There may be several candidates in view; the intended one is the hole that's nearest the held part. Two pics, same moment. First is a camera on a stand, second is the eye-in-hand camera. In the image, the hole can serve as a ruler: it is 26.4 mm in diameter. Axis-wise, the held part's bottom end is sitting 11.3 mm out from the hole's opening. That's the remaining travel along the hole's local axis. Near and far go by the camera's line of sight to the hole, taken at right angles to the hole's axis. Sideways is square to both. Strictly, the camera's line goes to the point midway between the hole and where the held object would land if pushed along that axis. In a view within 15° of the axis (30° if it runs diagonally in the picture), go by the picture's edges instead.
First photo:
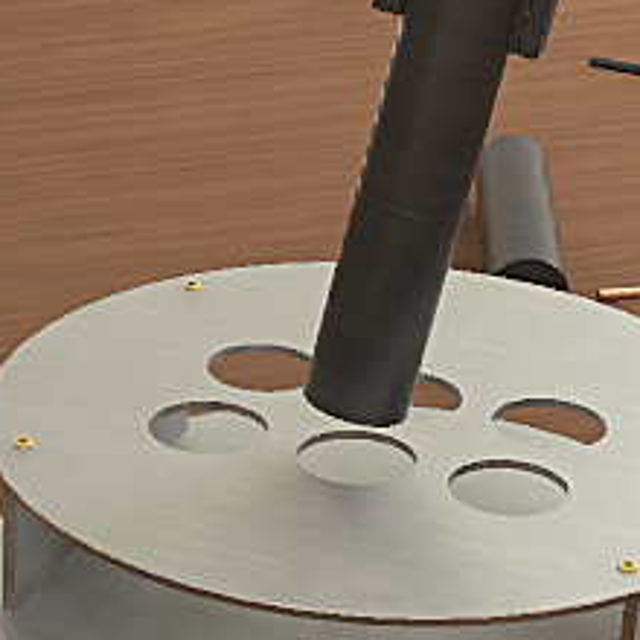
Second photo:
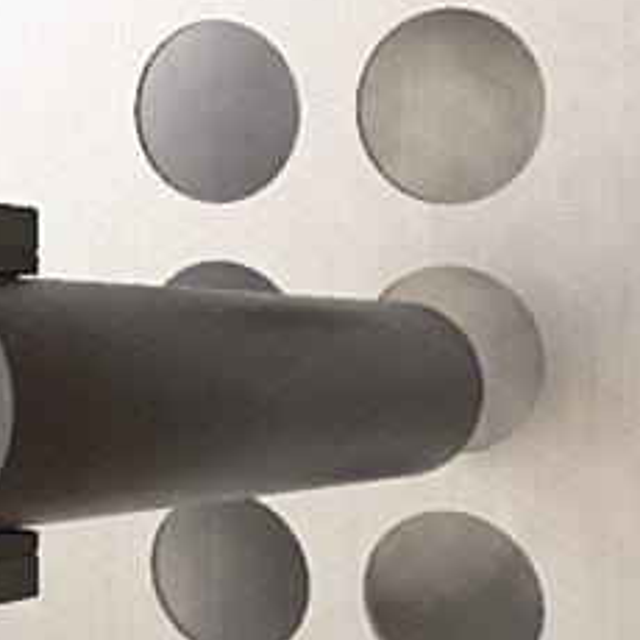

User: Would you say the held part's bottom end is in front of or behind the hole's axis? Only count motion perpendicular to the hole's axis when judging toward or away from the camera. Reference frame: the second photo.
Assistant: Behind
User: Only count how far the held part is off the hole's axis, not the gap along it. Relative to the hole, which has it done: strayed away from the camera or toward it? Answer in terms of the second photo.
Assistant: away
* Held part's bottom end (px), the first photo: (355, 402)
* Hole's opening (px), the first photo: (356, 456)
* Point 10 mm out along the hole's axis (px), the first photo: (359, 415)
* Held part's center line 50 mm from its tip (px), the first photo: (412, 192)
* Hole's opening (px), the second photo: (450, 360)
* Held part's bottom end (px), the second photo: (400, 389)
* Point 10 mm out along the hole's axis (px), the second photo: (426, 372)
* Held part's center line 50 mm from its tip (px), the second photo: (210, 395)
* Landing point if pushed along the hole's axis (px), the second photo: (427, 374)
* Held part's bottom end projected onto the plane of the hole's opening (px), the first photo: (352, 448)
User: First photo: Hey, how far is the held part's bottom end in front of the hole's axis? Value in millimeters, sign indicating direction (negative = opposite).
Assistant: -3.7
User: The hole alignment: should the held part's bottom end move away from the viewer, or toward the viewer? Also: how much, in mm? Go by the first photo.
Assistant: Toward, 3.7 mm
